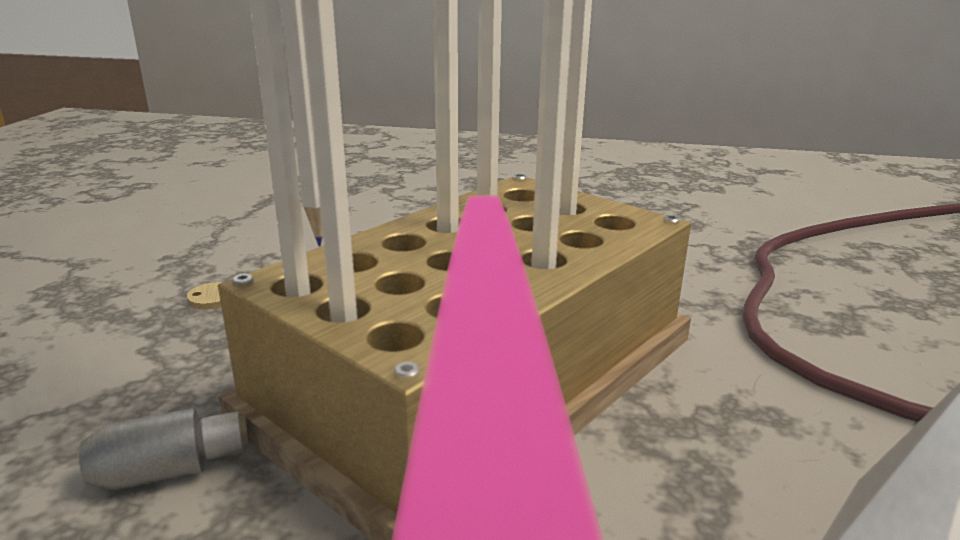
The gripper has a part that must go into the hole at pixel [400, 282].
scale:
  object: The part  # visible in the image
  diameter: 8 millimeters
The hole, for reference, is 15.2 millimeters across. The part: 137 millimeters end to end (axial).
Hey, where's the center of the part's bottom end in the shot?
(319, 245)
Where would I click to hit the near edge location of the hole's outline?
(402, 293)
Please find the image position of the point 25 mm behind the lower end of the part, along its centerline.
(310, 160)
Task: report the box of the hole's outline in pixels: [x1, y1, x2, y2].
[374, 271, 424, 294]
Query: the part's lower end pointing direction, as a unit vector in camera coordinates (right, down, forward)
[0.00, 0.91, 0.41]
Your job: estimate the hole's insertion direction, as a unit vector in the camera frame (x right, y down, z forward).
[-0.01, 0.90, 0.44]
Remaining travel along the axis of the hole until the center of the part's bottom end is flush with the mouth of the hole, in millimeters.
15 mm
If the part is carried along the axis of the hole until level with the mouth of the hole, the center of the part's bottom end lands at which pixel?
(324, 293)
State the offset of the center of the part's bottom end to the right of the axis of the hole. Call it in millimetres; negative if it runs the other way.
-23
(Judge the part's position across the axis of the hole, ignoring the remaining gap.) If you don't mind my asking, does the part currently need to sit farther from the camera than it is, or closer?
farther
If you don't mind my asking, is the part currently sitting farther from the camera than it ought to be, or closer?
closer
